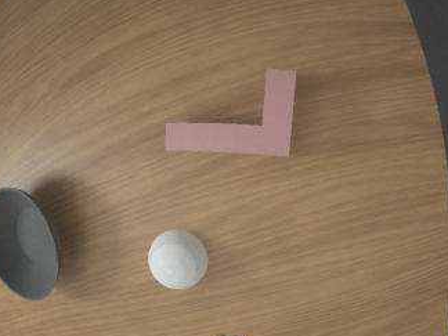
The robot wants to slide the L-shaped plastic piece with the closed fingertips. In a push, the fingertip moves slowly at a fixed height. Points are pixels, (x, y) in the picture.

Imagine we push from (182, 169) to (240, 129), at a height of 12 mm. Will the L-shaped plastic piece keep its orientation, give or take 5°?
No
